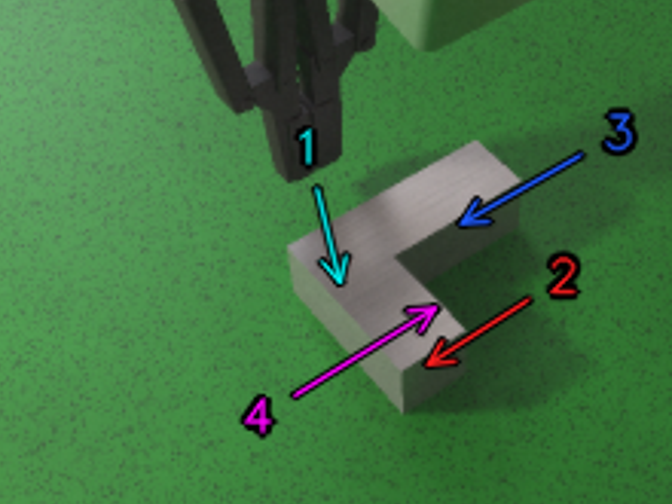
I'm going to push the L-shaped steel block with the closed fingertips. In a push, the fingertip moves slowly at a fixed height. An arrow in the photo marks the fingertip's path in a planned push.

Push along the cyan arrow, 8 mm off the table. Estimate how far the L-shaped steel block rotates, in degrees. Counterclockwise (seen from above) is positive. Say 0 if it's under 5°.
19
